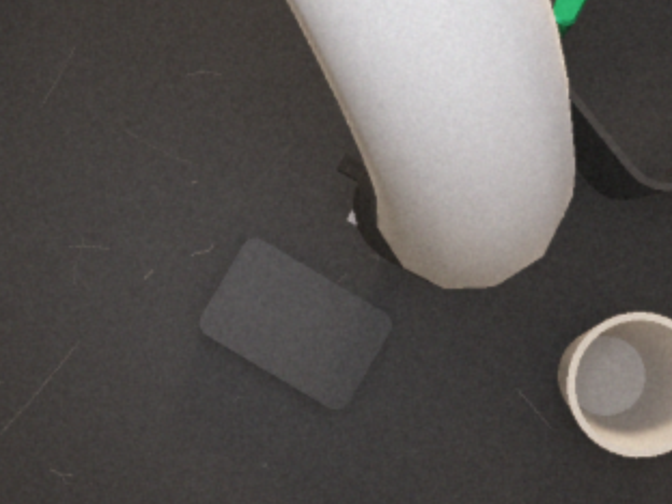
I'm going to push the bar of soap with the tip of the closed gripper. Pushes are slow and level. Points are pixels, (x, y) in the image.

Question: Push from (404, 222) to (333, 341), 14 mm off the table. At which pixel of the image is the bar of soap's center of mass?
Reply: (294, 323)

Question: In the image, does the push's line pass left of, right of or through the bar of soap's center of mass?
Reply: Right of it

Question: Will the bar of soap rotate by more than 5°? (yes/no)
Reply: yes
